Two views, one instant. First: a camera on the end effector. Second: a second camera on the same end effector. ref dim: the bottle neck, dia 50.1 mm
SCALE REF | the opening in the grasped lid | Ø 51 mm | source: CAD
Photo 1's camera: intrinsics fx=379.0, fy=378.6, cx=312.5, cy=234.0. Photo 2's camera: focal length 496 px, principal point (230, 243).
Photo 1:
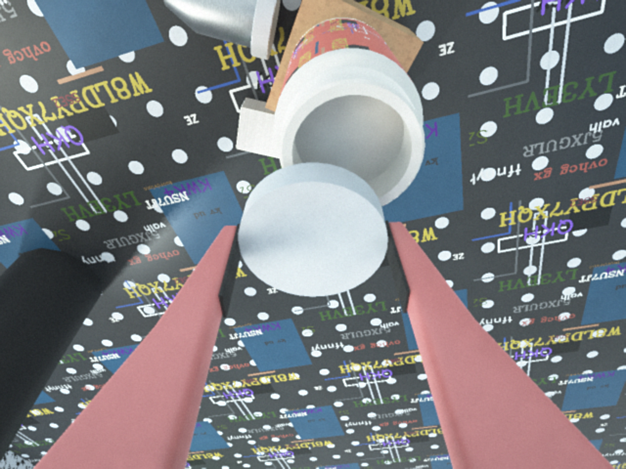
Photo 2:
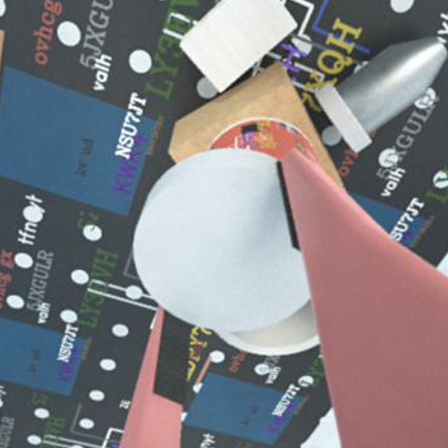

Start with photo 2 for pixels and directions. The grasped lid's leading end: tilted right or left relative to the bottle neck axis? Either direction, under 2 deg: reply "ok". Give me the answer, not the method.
ok
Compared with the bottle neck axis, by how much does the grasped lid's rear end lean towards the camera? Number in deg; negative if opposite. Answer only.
1
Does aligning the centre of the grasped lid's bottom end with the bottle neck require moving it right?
Yes
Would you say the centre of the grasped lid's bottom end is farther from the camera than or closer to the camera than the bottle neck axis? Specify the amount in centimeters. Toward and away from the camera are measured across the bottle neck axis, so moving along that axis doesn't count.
2.89 cm closer
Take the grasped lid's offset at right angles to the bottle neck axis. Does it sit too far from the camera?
No.
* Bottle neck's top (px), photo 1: (351, 155)
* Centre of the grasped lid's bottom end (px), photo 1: (313, 224)
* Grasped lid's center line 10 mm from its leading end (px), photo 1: (312, 240)
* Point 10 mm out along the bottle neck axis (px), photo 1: (353, 168)
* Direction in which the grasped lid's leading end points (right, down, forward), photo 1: [0.02, -0.63, 0.78]
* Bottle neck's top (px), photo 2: (277, 302)
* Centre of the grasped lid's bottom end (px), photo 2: (231, 233)
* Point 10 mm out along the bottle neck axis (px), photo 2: (280, 323)
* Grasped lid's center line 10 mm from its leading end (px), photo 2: (231, 251)
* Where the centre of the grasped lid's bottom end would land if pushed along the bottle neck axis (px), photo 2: (231, 231)
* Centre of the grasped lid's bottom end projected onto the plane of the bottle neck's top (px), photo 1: (313, 222)
